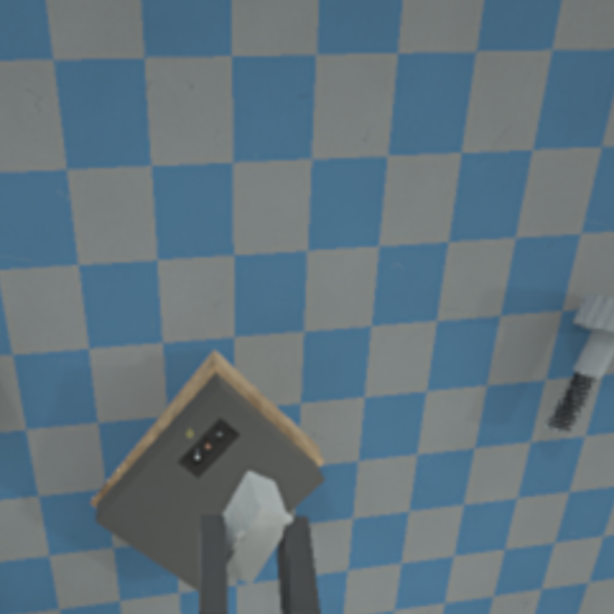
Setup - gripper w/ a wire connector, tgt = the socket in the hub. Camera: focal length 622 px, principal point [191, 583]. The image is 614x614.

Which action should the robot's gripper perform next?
Roll the wire connector 17° clockwise, as seen from its tail end. Move the wire connector 5.2 mm to the left and 2.1 mm toward the viewer. Then slide it straight in.
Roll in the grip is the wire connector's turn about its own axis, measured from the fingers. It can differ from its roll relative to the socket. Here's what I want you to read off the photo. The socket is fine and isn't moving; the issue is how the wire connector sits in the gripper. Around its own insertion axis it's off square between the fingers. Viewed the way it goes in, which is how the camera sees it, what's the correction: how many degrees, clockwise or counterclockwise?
24 degrees counterclockwise
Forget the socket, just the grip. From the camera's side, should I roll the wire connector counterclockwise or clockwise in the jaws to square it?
counterclockwise
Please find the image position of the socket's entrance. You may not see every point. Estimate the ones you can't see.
[208, 448]
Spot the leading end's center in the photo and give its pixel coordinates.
[244, 504]
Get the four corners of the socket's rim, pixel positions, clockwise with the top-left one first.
[220, 416], [241, 435], [198, 478], [177, 462]
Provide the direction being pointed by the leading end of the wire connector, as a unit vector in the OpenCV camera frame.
[-0.07, -0.61, 0.79]
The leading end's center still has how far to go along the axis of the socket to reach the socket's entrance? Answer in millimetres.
27.3 mm
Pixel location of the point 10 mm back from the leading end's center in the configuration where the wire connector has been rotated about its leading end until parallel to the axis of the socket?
[250, 527]
